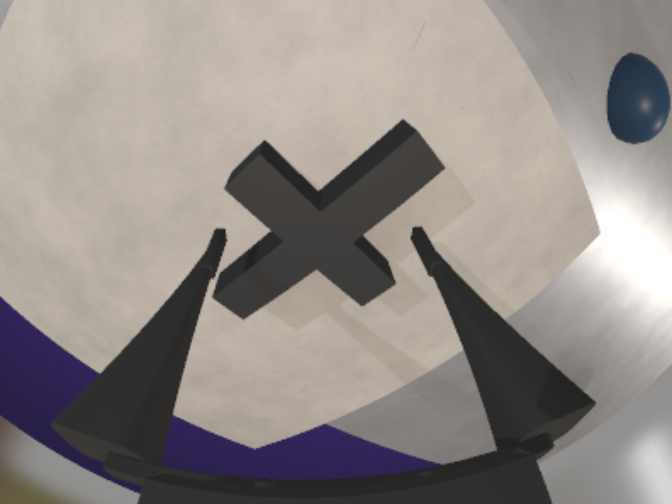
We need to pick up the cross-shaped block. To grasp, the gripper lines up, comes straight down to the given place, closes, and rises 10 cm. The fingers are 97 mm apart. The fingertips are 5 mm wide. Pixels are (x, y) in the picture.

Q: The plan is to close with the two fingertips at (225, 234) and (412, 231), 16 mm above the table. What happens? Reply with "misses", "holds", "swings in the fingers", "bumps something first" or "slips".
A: holds
